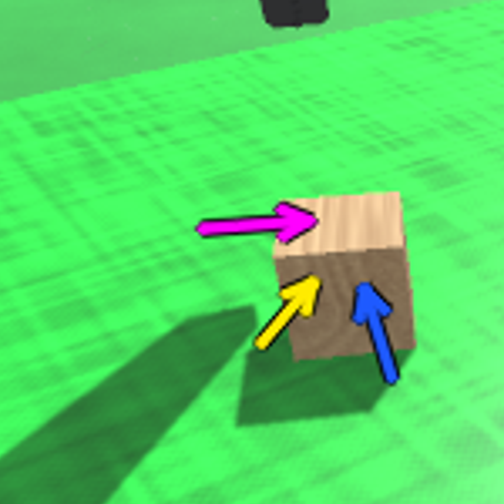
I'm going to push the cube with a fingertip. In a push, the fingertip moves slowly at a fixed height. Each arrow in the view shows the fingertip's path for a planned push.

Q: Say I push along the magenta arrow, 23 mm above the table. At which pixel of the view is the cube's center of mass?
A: (348, 274)

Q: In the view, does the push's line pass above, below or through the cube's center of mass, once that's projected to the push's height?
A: Above it

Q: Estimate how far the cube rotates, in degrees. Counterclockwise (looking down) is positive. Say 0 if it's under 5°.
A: -27
